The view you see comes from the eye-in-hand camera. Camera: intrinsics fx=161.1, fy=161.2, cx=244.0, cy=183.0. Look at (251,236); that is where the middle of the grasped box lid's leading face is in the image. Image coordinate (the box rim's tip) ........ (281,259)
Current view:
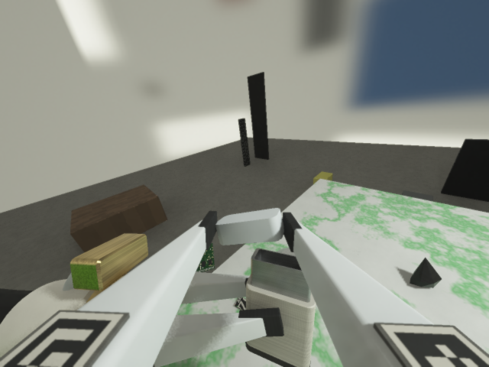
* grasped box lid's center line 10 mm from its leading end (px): (248,223)
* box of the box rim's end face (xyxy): [250, 247, 313, 274]
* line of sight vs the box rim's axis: 56 degrees
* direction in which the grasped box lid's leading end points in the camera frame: [0.24, 0.97, 0.07]

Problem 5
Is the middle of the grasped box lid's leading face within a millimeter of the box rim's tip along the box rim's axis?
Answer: no
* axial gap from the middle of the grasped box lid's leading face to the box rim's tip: 12.2 mm
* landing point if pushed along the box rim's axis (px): (251,252)

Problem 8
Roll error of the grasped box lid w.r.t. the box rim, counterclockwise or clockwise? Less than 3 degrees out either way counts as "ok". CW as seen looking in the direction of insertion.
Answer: ok

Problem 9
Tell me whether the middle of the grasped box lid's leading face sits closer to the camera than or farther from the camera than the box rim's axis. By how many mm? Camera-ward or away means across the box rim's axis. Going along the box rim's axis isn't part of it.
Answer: farther, 4.9 mm

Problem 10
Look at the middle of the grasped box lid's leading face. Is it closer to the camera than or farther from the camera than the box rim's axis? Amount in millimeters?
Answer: farther, 4.9 mm

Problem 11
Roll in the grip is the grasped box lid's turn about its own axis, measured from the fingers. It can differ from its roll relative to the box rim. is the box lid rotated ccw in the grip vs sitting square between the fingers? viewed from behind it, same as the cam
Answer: no

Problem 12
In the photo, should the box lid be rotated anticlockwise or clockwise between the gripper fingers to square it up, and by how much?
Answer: It should be rotated 19° anticlockwise between the fingers.

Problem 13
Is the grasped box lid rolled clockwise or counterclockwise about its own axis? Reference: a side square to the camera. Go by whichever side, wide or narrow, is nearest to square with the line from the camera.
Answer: clockwise

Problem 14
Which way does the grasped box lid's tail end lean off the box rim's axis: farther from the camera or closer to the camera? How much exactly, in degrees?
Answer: farther, 4 degrees

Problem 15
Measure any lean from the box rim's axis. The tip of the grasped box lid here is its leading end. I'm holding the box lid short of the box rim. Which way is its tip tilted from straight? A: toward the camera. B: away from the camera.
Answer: A
